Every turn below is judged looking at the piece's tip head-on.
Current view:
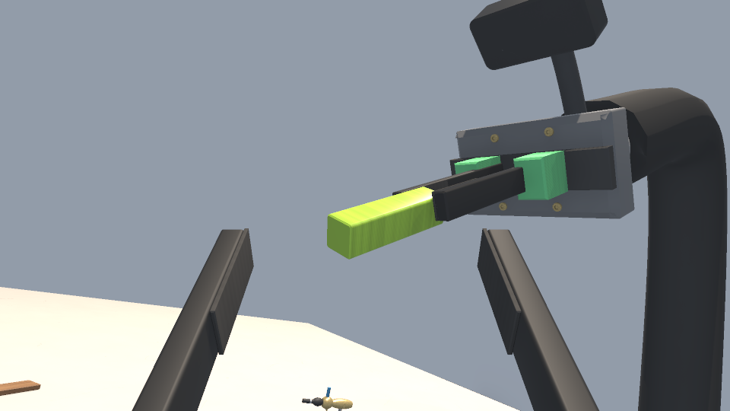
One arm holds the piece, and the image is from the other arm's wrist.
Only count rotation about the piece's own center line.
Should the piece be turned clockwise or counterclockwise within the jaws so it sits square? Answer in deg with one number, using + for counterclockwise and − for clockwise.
18
